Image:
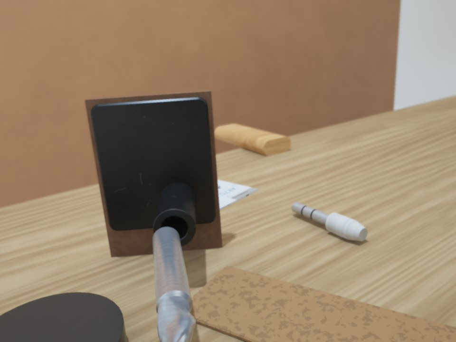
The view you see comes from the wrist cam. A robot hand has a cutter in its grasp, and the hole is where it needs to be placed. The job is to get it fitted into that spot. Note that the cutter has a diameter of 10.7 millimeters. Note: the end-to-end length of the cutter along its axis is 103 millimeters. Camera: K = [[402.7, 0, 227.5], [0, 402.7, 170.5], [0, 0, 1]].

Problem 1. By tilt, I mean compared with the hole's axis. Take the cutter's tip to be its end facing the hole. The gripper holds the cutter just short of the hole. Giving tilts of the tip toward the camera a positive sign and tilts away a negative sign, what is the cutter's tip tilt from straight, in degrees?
-1.7°

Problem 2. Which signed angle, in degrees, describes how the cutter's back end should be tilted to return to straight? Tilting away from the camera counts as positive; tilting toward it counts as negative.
+1.7°

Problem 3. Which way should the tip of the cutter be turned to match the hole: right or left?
Right

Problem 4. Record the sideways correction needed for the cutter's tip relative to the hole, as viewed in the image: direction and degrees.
Right, 7.3°

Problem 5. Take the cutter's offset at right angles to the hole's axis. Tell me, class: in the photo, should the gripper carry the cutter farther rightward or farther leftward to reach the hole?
It should carry it farther rightward.

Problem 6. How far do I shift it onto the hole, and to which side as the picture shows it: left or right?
2.9 mm to the right

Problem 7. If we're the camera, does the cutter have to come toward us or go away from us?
toward us

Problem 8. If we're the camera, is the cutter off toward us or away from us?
away from us
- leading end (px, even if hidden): x=165, y=237
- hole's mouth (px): x=174, y=228
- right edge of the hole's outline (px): x=187, y=230
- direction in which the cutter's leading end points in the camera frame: [-0.20, -0.29, 0.94]
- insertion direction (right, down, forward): [-0.07, -0.30, 0.95]

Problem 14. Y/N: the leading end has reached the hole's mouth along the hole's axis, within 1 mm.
no
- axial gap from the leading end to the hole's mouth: 7.7 mm
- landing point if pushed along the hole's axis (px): x=167, y=229
